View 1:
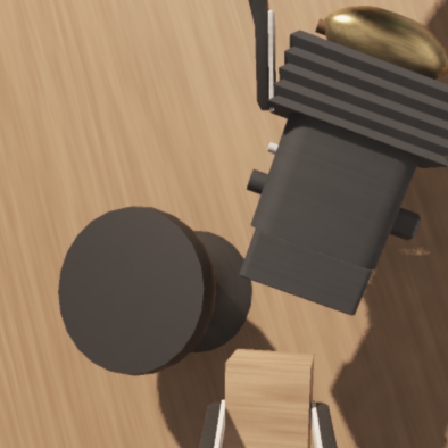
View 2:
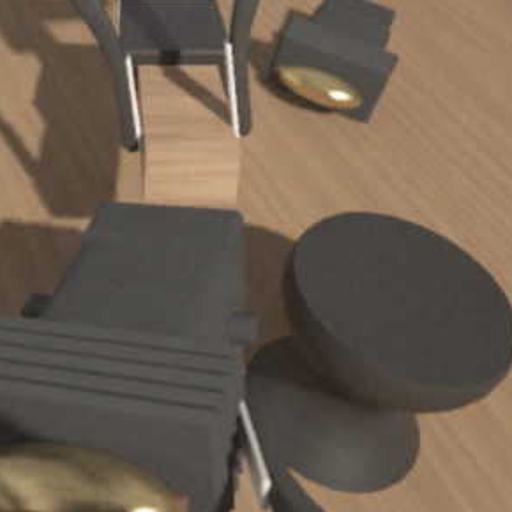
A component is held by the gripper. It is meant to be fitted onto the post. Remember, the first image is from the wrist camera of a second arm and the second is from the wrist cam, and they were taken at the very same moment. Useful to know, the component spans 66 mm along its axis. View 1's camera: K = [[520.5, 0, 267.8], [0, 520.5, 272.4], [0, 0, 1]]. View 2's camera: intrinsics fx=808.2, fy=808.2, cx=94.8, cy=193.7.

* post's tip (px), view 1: (271, 358)
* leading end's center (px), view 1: (296, 286)
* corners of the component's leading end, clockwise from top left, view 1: (245, 260), (344, 295), (355, 317), (238, 275)
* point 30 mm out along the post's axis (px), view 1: (275, 234)
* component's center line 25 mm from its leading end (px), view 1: (331, 191)
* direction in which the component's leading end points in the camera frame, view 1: [-0.33, 0.92, 0.18]
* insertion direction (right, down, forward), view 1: [-0.03, 0.99, 0.11]
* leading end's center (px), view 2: (173, 251)
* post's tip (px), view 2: (191, 179)
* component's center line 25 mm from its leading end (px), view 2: (138, 331)
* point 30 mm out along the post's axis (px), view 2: (207, 269)
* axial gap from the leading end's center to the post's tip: 16.9 mm
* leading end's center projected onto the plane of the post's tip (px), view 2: (167, 203)
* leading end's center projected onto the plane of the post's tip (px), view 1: (293, 353)
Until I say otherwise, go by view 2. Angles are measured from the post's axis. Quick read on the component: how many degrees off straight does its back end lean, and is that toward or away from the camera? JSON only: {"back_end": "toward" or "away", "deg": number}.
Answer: {"back_end": "toward", "deg": 6}
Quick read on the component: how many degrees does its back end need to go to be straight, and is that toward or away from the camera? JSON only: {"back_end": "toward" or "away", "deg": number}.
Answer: {"back_end": "away", "deg": 6}
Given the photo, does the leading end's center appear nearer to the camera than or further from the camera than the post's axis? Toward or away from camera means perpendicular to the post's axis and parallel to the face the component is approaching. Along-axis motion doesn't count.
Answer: further
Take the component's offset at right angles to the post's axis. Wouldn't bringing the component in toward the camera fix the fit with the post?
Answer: Yes
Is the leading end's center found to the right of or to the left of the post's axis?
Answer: left
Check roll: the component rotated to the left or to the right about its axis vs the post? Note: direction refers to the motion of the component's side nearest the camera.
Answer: left
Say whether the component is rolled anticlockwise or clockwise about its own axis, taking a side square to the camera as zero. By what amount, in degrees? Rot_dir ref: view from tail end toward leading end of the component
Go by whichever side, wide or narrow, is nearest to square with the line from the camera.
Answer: 23° anticlockwise
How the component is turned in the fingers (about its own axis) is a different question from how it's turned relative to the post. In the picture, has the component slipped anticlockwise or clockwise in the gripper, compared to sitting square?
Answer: anticlockwise
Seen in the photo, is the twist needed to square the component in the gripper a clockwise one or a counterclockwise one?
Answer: It's a clockwise twist.
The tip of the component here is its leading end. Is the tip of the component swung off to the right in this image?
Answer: Yes.
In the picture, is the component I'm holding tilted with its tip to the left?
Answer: No
